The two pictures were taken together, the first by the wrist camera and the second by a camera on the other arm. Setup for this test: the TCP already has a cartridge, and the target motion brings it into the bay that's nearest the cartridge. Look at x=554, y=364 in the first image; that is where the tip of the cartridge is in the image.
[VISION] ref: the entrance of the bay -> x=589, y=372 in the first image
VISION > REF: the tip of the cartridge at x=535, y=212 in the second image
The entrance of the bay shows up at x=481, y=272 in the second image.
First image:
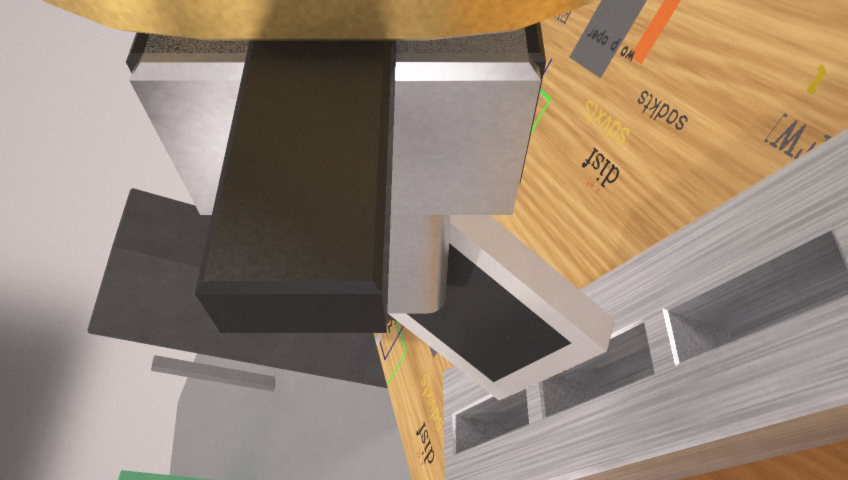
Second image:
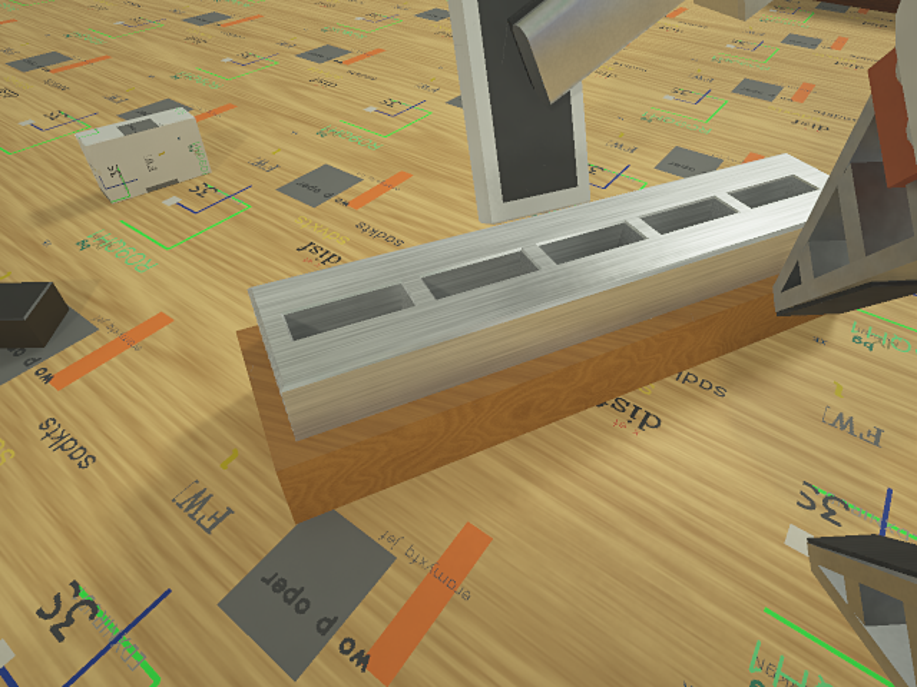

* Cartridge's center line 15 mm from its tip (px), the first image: x=496, y=317
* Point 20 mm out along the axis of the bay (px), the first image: x=518, y=356
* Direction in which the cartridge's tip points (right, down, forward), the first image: [0.77, 0.62, 0.14]
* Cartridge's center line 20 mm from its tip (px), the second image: x=527, y=136
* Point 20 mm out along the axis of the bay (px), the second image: x=485, y=214
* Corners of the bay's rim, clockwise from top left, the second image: x=420, y=276, x=521, y=248, x=539, y=268, x=436, y=298
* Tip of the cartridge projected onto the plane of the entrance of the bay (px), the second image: x=526, y=273
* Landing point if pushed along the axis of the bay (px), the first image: x=634, y=382

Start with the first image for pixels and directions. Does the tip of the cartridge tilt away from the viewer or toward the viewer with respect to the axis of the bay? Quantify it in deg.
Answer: 12° toward

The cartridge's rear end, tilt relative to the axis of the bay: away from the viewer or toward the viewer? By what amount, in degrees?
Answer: 12° away

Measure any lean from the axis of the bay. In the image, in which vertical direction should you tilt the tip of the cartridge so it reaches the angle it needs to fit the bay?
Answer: Up

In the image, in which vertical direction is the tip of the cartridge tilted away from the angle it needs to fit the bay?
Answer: Down

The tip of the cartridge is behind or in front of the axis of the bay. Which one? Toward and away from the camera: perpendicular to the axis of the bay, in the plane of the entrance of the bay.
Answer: In front

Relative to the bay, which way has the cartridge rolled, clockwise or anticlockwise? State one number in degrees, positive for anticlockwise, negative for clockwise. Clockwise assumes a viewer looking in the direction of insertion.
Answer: 0

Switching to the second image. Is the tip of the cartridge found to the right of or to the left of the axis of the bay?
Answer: Right

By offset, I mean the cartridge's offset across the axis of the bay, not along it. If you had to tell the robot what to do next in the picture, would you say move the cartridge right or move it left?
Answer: I'd say move it left.
